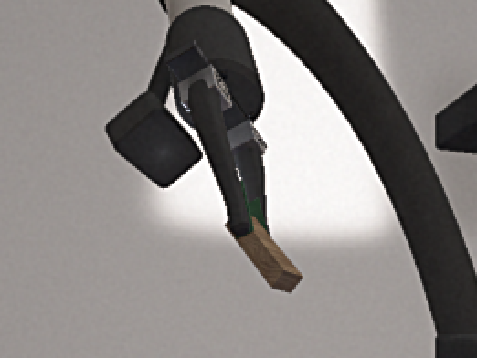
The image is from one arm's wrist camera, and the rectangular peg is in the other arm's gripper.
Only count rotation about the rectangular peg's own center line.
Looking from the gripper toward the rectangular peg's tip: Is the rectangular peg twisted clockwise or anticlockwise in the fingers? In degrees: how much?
17° clockwise
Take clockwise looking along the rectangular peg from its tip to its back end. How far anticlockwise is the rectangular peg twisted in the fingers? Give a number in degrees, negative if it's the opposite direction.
17
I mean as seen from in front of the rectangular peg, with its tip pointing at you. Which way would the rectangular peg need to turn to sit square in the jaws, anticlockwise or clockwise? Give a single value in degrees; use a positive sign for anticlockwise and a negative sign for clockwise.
-17
